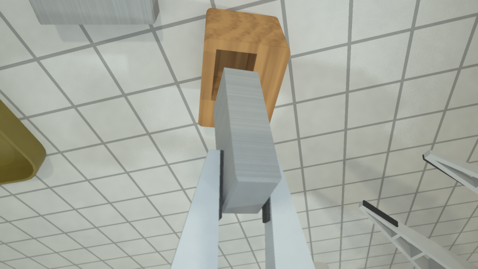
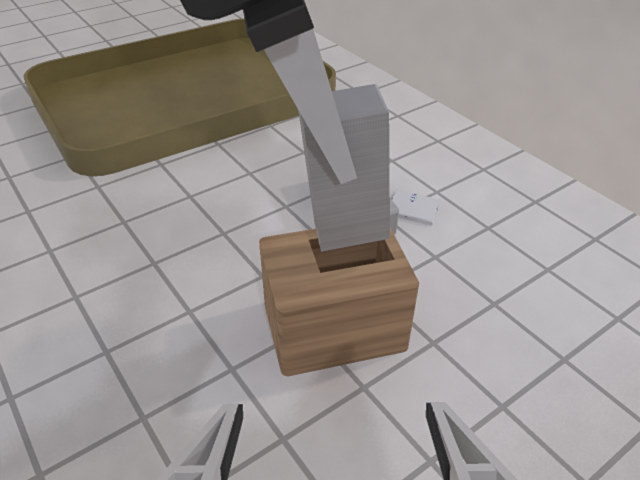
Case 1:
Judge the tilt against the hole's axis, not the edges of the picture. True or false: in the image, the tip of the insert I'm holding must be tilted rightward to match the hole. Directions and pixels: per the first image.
True

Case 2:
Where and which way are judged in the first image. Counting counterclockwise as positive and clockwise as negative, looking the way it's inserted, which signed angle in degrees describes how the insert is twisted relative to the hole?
-4.9°

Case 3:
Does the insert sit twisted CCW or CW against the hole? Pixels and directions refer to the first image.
It sits twisted 4.9° CW.

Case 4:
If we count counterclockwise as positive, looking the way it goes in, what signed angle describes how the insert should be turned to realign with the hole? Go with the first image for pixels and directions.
4.9°

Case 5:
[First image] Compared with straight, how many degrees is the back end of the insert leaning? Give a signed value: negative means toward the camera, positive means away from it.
+7.4°

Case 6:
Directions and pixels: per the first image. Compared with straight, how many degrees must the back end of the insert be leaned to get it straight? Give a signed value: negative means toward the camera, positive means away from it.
-7.4°
